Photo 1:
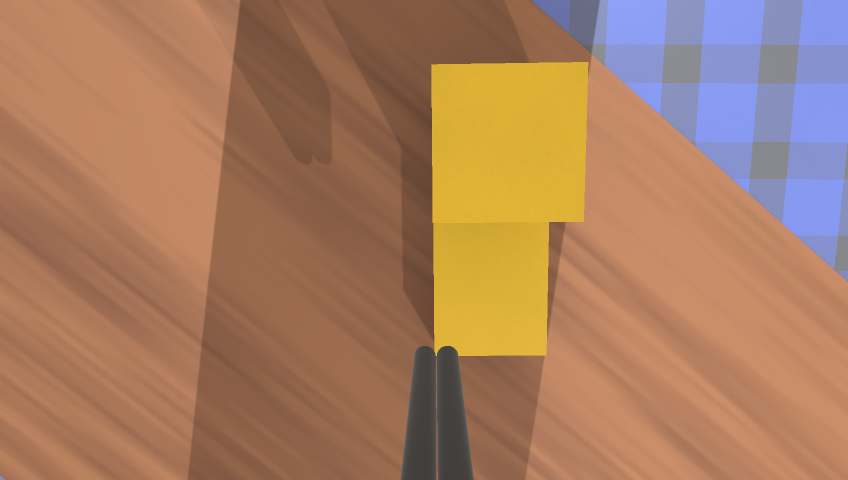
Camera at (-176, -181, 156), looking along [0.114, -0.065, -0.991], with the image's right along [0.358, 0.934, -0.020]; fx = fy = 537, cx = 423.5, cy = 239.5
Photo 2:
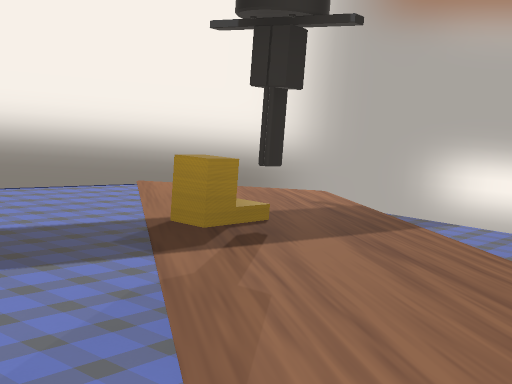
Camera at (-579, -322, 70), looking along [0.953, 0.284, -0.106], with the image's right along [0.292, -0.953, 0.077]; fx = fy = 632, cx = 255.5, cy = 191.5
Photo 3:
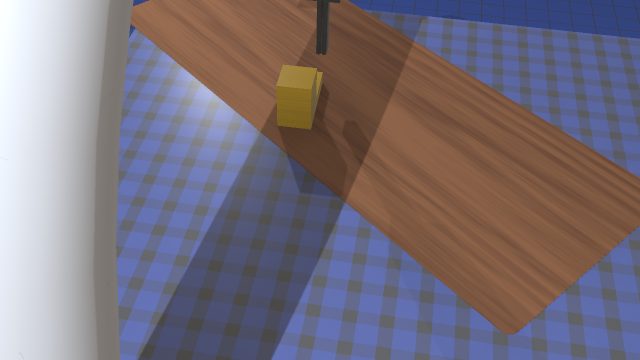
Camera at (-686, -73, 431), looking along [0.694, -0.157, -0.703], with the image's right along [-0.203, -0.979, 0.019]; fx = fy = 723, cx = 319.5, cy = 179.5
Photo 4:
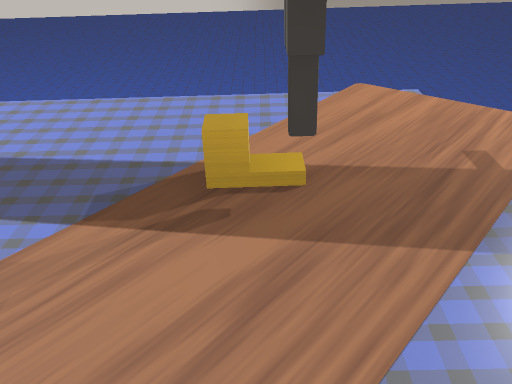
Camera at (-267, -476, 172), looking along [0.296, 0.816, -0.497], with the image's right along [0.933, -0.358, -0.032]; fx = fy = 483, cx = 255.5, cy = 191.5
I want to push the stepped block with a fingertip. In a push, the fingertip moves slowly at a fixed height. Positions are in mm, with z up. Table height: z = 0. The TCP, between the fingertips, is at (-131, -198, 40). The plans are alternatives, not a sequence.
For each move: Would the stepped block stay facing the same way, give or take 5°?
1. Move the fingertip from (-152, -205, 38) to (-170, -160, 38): No.
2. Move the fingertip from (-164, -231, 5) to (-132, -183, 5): No.
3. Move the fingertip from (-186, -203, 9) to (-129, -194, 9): No.
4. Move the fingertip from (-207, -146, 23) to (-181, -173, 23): No.
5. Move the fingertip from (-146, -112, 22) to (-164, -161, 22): Yes.
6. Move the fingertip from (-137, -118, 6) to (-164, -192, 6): No.
